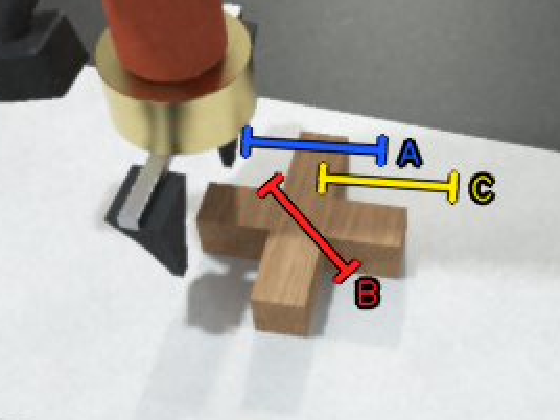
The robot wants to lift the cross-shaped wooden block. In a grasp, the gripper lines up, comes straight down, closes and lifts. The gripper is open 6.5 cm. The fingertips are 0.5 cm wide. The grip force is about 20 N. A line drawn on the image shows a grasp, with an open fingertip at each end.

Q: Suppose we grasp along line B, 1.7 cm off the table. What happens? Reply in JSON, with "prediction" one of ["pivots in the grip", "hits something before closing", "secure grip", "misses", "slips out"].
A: {"prediction": "secure grip"}
